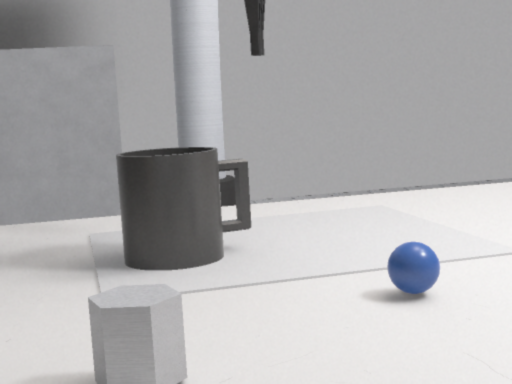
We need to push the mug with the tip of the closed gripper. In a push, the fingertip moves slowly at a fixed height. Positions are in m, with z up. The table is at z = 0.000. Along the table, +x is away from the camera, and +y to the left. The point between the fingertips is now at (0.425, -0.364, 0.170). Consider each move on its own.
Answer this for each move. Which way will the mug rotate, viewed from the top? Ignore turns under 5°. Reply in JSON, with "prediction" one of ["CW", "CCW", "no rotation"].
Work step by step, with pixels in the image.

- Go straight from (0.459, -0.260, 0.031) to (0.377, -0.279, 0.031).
Center of mass: (178, 213)
Path: (158, 209) to (167, 223)
Looking along the push, its line passes 0.010 m right of the center of mass.
Pushing on the right turns it counterclockwise.
Answer: {"prediction": "CCW"}

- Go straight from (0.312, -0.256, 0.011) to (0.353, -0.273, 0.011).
Center of mass: (178, 213)
Path: (130, 264) to (159, 252)
Looking along the push, its line passes 0.004 m left of the center of mass.
That leaves almost no lever to turn it.
Answer: {"prediction": "no rotation"}

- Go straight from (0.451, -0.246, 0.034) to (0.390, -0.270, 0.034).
Center of mass: (178, 213)
Path: (142, 208) to (159, 217)
Looking along the push, its line passes 0.013 m right of the center of mass.
Pushing on the right turns it counterclockwise.
Answer: {"prediction": "CCW"}
